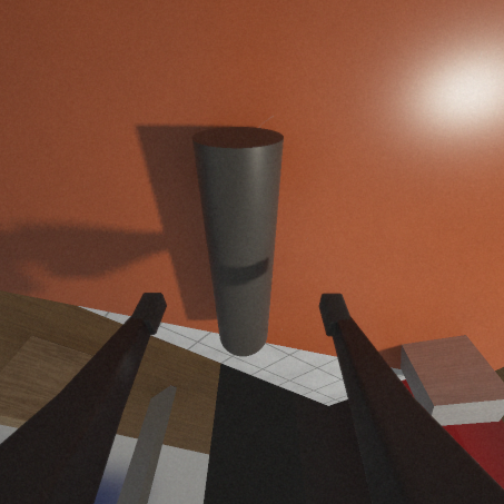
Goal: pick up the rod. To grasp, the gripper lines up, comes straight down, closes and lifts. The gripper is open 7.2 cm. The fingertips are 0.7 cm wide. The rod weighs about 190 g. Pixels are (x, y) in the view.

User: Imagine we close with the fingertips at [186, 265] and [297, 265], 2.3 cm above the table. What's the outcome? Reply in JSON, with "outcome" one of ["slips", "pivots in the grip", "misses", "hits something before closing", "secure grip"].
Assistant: {"outcome": "secure grip"}
